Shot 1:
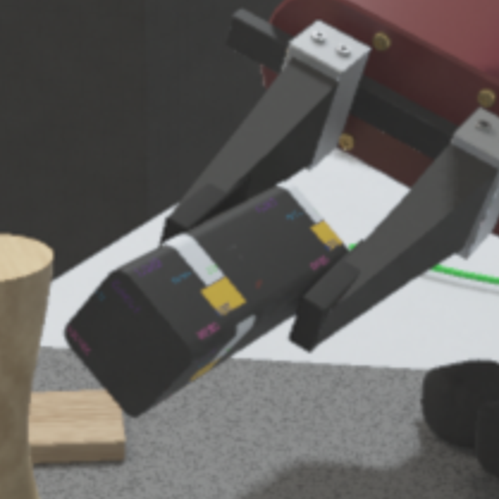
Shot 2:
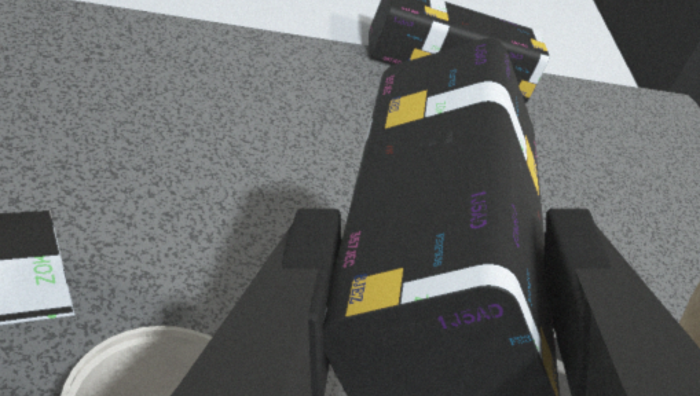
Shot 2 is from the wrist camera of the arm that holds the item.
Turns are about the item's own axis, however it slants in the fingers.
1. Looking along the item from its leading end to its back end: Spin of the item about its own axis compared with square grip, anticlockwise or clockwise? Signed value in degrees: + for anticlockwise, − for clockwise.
-20
